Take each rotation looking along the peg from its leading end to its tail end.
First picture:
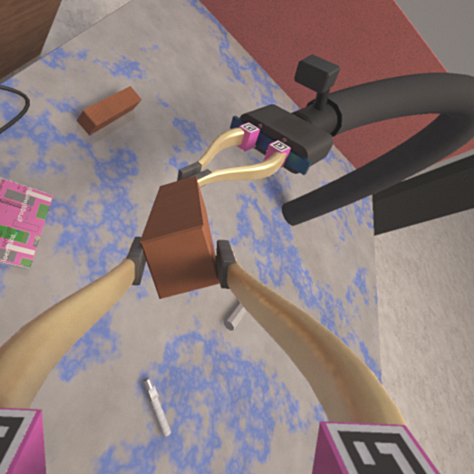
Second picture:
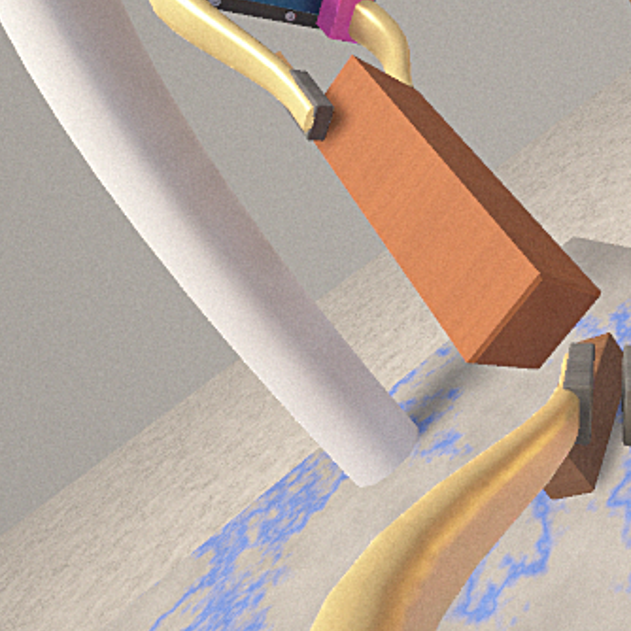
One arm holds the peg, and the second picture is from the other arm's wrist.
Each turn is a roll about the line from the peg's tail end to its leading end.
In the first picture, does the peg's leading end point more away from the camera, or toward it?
away
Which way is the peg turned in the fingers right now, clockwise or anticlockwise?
clockwise
